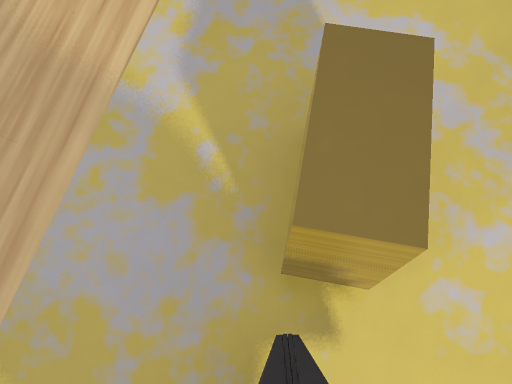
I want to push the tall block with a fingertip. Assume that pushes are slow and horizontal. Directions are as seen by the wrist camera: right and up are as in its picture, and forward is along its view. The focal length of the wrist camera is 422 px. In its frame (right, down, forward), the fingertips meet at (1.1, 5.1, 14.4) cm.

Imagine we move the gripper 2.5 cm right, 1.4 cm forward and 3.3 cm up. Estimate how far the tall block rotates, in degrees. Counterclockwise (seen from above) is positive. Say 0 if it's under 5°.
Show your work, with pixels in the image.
The push goes from (287, 341) to (350, 239).
In the image, it goes mostly up.
The center of mass is at (349, 169). Projected to the push's height, it's at (339, 189).
The push's line passes right of the center of mass.
Pushing up, right of the center of mass, turns it counterclockwise.
Answer: 11

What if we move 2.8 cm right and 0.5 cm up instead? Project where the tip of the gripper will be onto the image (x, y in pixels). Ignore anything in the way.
(368, 326)
